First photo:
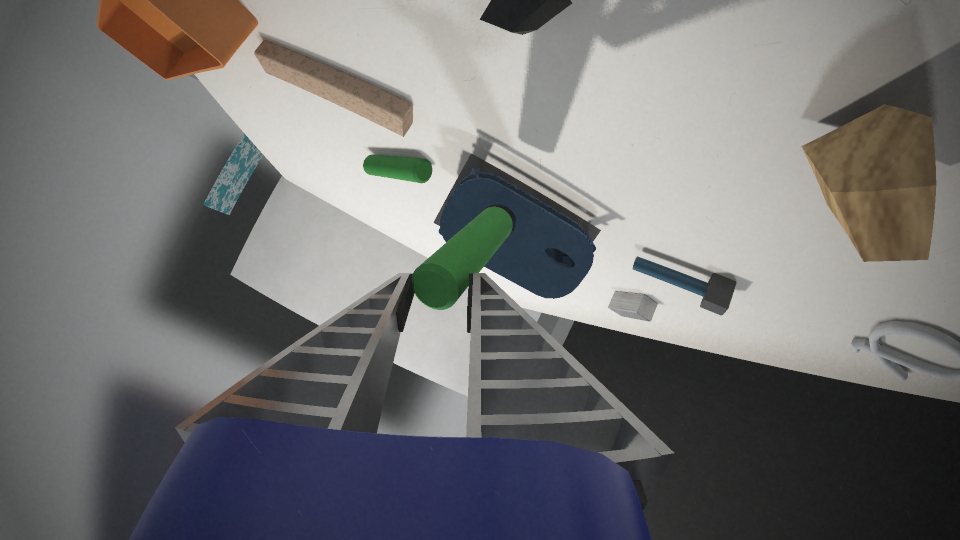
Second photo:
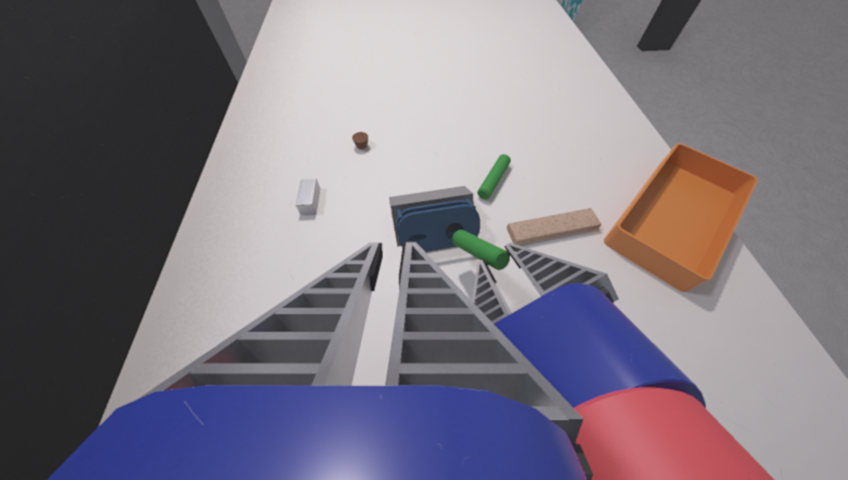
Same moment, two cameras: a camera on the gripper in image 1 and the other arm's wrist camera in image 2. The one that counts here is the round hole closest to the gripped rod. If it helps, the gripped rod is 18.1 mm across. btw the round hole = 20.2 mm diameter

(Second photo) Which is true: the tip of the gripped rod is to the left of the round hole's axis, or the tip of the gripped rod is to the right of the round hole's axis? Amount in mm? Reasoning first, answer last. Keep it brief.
Leading end at (459, 237), round hole at (454, 231)
Gap along the axis ≈ 11.1 mm
Pushed straight in, it lands at (456, 233)
Its miss has a component of 1.9 px to the right
Scale that way ≈ 0.9 px/mm
Offset = 1.9 / 0.9 = 2.1 mm
Answer: right, 2.1 mm
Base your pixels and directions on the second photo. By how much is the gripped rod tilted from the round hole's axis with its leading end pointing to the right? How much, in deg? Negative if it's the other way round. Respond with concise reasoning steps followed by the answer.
Leading end at (459, 237)
50 mm back along its center line: (485, 251)
If it were straight, that would be at (474, 260)
The difference has a component of 10.9 px to the right
At about 1.06 px/mm, that's 10.9 / 1.06 = 10.3 mm
Its rear end leans asin(10.3 / 50) = 12° that way, so its leading end points to the left
Answer: -12
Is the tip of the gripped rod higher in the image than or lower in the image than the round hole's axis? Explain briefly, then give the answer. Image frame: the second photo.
Leading end at (459, 237), round hole at (454, 231)
Gap along the axis ≈ 11.1 mm
Pushed straight in, it lands at (456, 233)
Its miss has a component of 2.4 px toward the bottom of the picture
Scale that way ≈ 0.85 px/mm
Offset = 2.4 / 0.85 = 2.8 mm
Answer: lower
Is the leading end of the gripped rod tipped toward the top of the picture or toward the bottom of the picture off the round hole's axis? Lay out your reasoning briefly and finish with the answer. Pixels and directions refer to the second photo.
Leading end at (459, 237)
50 mm back along its center line: (485, 251)
If it were straight, that would be at (474, 260)
The difference has a component of 7.0 px toward the top of the picture
At about 0.99 px/mm, that's 7.0 / 0.99 = 7.1 mm
Its rear end leans asin(7.1 / 50) = 8° that way, so its leading end points toward the bottom of the picture
Answer: down
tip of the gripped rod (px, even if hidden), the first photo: (496, 222)
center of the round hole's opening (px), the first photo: (497, 222)
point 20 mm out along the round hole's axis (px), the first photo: (496, 234)
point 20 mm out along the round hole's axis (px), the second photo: (459, 239)
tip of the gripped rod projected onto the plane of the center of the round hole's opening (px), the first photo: (497, 216)
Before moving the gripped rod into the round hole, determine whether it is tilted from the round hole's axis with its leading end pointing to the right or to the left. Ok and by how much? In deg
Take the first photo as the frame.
right, 14°
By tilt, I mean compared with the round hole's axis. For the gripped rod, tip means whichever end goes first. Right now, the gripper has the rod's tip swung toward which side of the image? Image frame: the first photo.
Right
